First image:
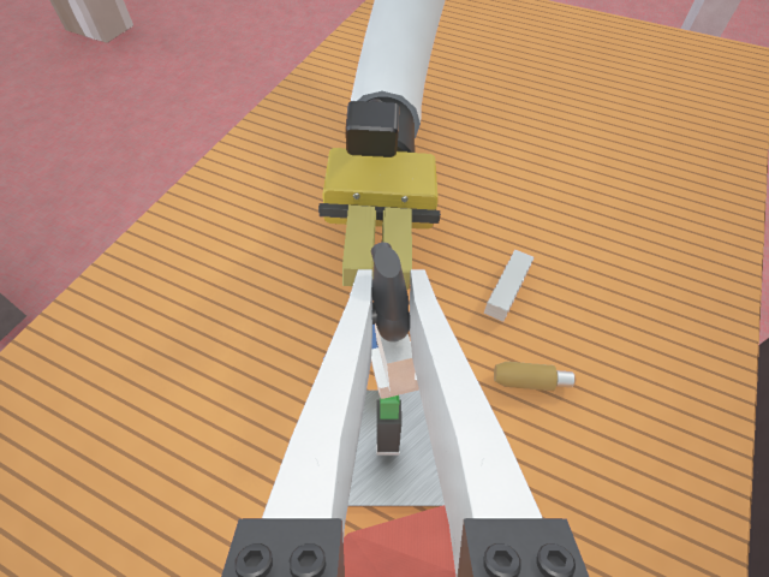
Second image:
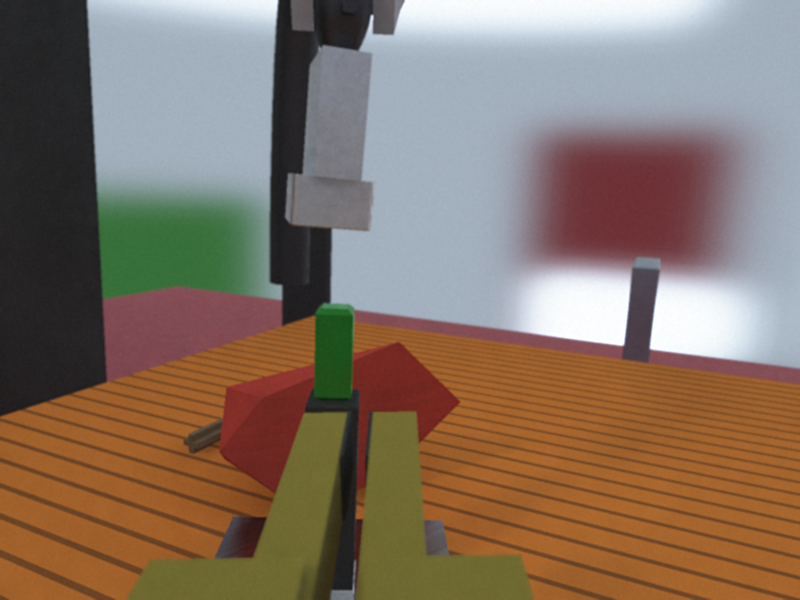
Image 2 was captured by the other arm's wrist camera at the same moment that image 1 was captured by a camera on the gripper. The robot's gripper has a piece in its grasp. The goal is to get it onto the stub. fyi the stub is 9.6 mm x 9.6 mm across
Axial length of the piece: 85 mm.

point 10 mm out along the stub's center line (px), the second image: [336, 268]
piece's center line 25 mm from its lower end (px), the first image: [394, 349]
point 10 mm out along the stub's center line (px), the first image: [389, 385]
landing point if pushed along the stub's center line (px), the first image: [395, 393]
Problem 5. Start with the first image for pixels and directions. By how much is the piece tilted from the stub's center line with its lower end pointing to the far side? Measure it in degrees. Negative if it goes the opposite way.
-1
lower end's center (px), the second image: [326, 224]
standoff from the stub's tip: 21.2 mm
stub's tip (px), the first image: [389, 393]
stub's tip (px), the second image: [335, 306]
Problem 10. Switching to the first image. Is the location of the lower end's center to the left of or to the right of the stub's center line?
right
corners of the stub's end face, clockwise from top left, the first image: [382, 386], [396, 386], [396, 399], [382, 399]
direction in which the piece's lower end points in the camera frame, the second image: [-0.10, 0.98, 0.20]
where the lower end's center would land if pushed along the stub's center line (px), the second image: [324, 305]
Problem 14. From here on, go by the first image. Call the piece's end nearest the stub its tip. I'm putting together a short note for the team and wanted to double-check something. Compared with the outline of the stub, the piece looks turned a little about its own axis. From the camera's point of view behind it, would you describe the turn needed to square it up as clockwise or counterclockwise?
Clockwise
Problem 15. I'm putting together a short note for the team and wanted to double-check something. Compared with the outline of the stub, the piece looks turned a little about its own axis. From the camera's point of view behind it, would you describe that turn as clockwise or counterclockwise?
Counterclockwise
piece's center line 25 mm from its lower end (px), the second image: [333, 123]
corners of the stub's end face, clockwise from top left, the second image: [323, 303], [349, 304], [348, 309], [321, 308]
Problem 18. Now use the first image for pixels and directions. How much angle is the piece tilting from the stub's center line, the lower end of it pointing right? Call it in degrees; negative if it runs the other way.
3
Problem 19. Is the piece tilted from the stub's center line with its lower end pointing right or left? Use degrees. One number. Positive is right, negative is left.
3
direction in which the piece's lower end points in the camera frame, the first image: [0.06, 0.58, 0.81]
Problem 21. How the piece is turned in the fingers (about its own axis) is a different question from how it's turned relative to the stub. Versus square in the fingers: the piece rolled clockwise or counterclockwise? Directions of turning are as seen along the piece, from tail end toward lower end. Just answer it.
counterclockwise
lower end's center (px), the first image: [396, 375]
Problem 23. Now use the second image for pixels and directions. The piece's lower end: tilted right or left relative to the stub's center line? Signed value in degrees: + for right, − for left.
-3
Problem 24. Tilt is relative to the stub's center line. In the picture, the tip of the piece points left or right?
left
